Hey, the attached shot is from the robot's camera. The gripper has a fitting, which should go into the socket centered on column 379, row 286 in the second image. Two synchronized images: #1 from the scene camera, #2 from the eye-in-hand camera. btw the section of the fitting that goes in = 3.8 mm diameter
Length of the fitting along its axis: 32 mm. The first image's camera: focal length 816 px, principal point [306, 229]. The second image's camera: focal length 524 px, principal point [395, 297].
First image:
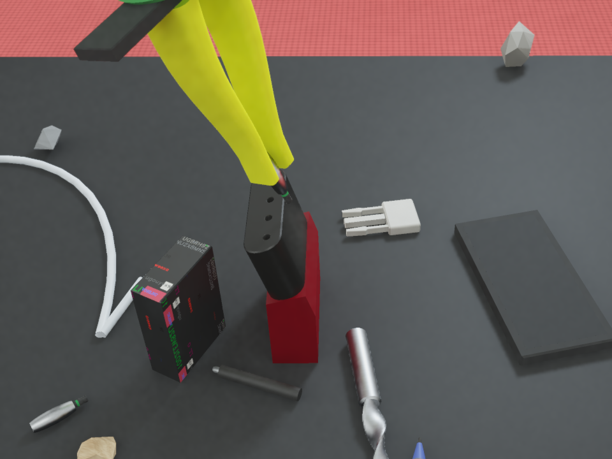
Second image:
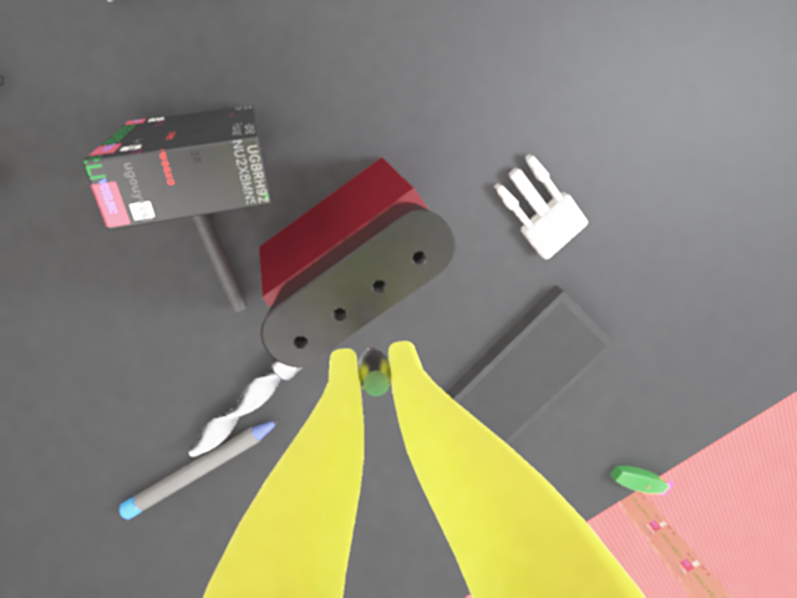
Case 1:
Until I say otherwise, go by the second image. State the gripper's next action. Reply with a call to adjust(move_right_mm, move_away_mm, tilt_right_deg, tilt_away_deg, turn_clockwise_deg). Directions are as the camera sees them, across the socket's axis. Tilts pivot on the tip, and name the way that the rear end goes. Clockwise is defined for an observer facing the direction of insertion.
adjust(6.1, -17.9, 0, 7, 0)
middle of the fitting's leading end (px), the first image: [289, 201]
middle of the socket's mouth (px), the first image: [270, 199]
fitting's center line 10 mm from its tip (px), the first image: [280, 187]
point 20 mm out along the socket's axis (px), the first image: [256, 171]
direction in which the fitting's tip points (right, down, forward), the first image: [0.42, 0.71, 0.56]
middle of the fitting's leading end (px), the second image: [371, 353]
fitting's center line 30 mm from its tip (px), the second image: [375, 381]
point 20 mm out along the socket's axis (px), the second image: [384, 303]
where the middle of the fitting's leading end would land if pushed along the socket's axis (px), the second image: [370, 346]
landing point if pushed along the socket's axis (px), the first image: [293, 210]
